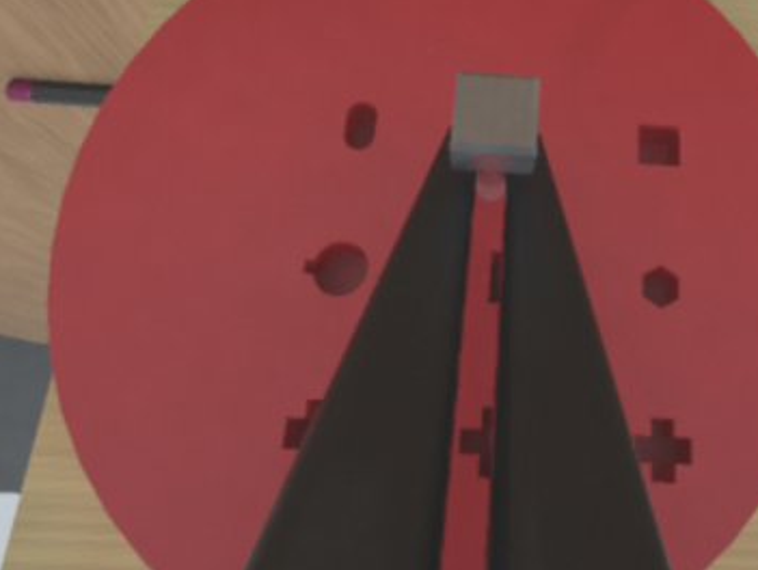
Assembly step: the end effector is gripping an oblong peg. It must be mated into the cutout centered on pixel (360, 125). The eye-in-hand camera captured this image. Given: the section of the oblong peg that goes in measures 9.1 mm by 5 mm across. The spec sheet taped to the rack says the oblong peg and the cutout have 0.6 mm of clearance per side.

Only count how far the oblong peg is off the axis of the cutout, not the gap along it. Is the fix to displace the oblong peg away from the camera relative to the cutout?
Yes
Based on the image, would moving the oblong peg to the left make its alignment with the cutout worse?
No
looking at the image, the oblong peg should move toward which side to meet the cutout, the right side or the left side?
the left side
